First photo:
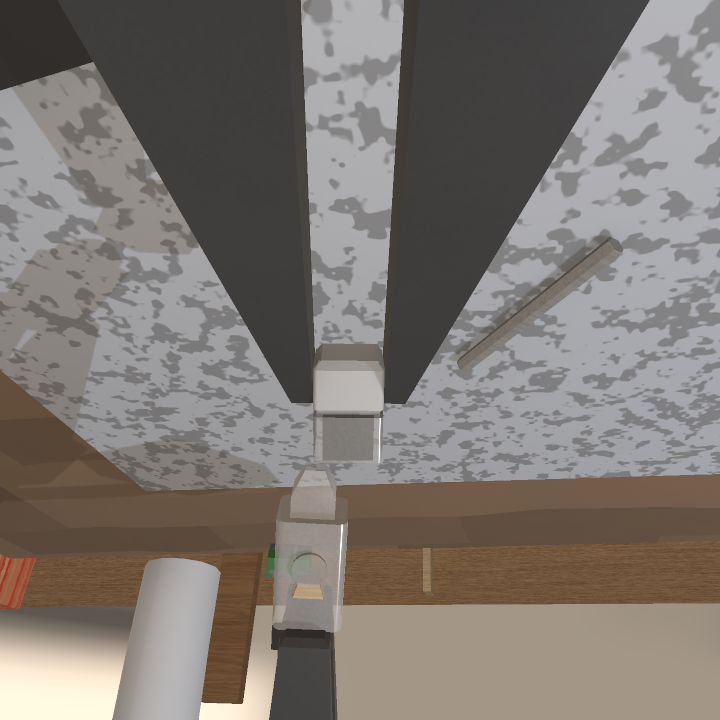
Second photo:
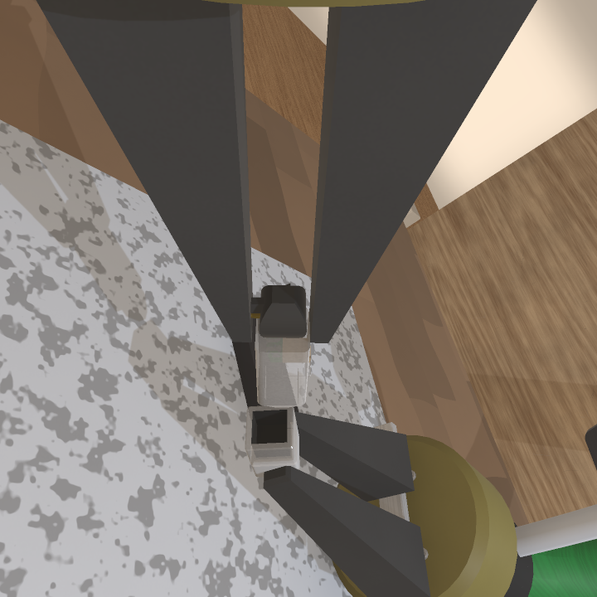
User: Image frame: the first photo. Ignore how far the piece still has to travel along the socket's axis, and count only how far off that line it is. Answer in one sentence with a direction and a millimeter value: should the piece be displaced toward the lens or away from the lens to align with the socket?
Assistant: It should be displaced 3.9 mm away from the lens.
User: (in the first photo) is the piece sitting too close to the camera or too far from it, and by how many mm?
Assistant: too close to the camera, 3.9 mm
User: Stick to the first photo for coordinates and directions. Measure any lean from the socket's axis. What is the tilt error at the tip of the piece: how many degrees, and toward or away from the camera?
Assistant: 6.7° away from the camera
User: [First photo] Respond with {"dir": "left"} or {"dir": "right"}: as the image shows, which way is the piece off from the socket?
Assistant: {"dir": "left"}
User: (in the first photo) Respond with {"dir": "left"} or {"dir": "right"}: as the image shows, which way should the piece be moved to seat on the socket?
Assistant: {"dir": "right"}
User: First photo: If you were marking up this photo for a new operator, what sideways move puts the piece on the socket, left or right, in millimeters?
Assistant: Right, 7.5 mm
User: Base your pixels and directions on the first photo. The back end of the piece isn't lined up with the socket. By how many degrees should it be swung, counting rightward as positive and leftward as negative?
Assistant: +3.0°
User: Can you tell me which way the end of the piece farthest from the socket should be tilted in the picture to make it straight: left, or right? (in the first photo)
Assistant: Right
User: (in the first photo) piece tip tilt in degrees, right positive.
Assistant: 3.0
